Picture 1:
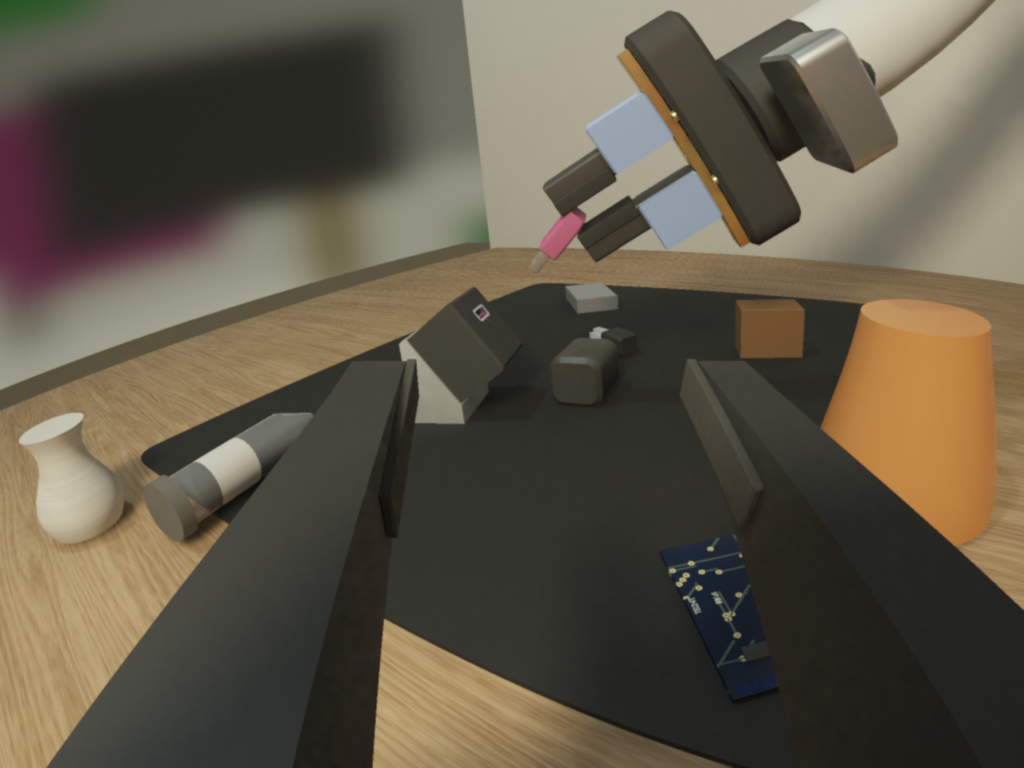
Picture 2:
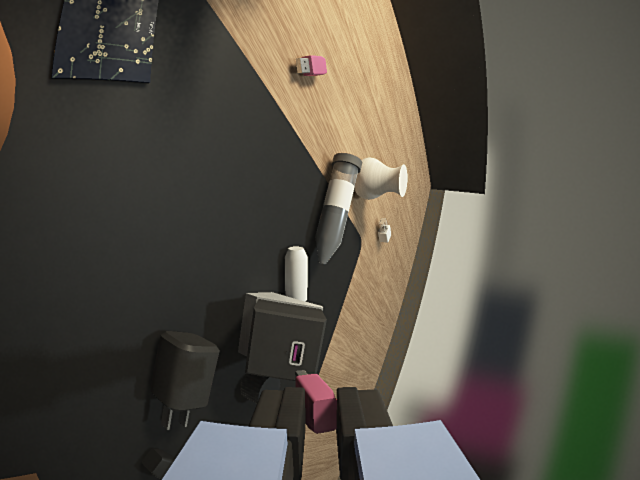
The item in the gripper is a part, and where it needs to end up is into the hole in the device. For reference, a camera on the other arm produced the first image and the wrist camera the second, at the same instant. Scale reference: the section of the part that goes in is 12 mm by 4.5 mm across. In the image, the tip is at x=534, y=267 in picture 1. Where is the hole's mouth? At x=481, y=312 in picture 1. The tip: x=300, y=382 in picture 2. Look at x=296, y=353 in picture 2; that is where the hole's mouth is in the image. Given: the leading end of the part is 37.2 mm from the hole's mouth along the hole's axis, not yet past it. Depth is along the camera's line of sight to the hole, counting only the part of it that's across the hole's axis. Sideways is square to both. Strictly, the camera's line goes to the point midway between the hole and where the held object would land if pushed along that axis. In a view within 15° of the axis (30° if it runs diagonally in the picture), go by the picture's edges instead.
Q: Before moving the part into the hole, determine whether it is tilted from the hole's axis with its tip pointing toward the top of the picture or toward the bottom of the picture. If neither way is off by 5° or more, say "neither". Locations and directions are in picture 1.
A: Down
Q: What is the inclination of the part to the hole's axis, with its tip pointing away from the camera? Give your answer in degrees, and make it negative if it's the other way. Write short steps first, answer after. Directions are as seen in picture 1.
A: If it were straight, the part would be seen about 74° from end-on
It's seen about 68° from end-on
Its back end leans 74 - 68 = 6° nearer to the camera, so its tip points further from the camera
So: +6
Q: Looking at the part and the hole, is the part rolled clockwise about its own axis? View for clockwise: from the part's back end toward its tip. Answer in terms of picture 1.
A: No
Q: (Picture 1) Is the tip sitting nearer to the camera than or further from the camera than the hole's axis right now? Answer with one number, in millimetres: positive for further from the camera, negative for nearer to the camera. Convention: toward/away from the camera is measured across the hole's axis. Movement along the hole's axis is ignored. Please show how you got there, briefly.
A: Picture 1: tip at x=534, y=267, hole at x=481, y=312
Picture 2: tip at x=300, y=382, hole at x=296, y=353
Let g be the gap along the axis, d the offset away from picture 1's camera, and s the offset downward in picture 1
s ≈ -0.3 mm
In picture 1 it looks 34.4 mm out along the axis: 0.92 g + 0.39 d = 34.4
In picture 2 it looks 13.6 mm out along the axis: 0.35 g + 0.91 d - 0.23 s = 13.6
Solving: g = 37.1 mm, d = 0.6 mm
So: +0.6
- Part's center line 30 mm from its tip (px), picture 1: x=571, y=222
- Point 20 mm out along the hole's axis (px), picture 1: x=509, y=289
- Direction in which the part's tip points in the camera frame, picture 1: [-0.56, 0.64, 0.53]
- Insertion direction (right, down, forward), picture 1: [-0.73, 0.54, 0.43]
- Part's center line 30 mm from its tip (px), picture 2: x=320, y=409
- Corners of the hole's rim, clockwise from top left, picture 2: x=294, y=343, x=302, y=344, x=299, y=363, x=290, y=362
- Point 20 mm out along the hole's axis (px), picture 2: x=298, y=366
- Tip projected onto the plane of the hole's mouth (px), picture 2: x=297, y=354
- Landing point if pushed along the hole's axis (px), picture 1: x=481, y=311
